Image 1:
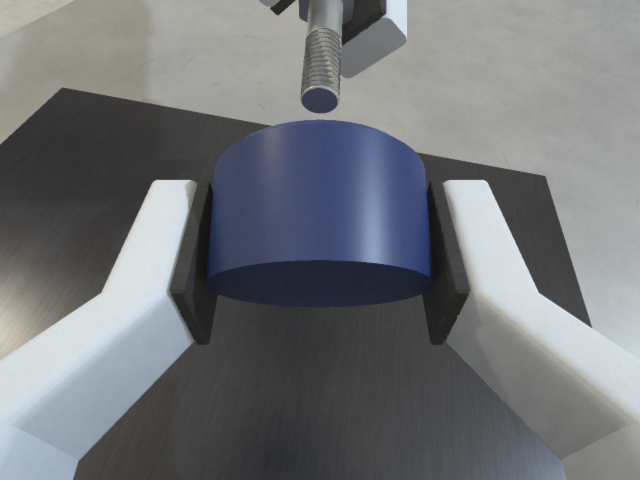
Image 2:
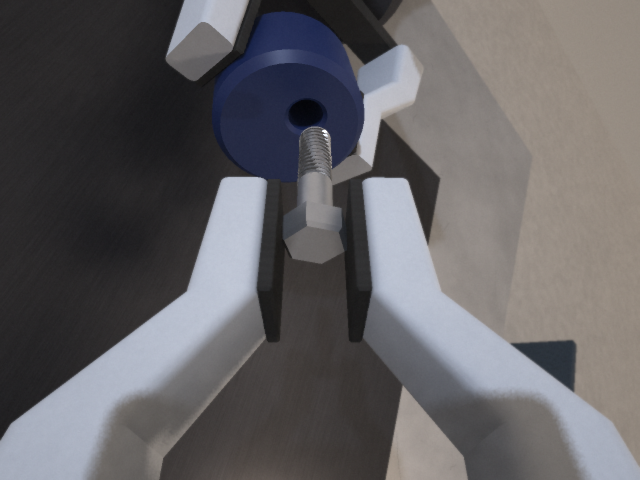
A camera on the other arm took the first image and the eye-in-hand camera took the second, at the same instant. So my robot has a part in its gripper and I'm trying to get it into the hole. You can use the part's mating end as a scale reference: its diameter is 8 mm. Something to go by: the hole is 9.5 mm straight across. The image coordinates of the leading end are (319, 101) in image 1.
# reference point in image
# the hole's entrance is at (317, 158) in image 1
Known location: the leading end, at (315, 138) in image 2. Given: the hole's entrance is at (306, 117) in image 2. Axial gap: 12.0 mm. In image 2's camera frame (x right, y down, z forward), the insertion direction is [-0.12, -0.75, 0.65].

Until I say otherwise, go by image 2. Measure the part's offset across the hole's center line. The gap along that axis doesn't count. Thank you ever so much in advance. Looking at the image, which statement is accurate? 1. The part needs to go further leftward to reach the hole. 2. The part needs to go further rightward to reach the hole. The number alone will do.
1

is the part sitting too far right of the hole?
yes

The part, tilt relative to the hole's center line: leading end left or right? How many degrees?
right, 7°

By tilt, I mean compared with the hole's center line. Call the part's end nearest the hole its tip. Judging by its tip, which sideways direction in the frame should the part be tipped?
Left

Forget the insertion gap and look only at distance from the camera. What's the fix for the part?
Move it away from the camera.

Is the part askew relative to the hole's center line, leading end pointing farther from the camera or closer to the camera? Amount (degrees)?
closer, 1°
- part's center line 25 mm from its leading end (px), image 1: (325, 15)
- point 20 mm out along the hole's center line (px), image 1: (317, 74)
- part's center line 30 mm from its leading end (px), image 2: (314, 230)
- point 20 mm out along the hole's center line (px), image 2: (314, 164)
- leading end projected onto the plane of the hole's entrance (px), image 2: (310, 112)
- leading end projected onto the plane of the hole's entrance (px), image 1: (319, 154)
